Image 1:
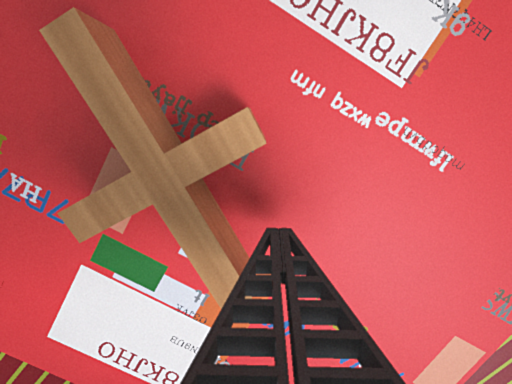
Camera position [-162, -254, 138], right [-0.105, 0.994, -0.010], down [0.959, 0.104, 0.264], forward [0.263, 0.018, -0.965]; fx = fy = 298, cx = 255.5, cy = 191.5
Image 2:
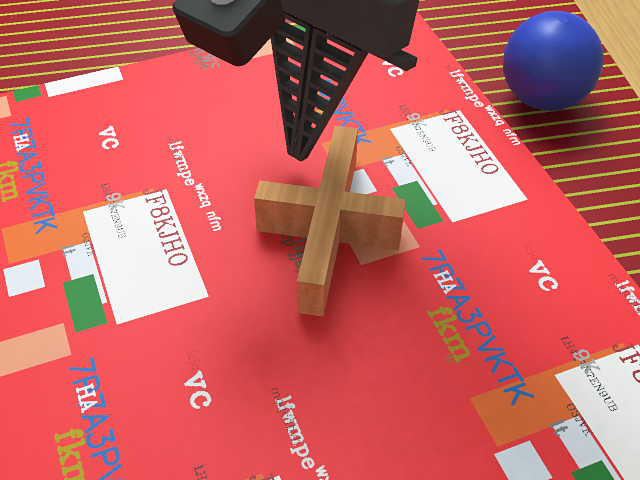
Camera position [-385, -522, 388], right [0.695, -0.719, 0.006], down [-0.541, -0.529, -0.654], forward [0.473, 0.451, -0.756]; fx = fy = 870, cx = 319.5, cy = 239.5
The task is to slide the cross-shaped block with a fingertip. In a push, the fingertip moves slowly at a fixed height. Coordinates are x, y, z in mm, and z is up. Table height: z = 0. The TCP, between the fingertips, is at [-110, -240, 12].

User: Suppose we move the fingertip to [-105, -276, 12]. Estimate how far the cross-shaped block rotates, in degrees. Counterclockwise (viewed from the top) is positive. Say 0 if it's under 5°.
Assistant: -22

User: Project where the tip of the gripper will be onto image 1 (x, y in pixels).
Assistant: [197, 234]

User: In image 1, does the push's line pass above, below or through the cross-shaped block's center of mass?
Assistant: Below it

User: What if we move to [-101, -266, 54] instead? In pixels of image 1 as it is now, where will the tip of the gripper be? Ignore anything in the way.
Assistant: [202, 301]
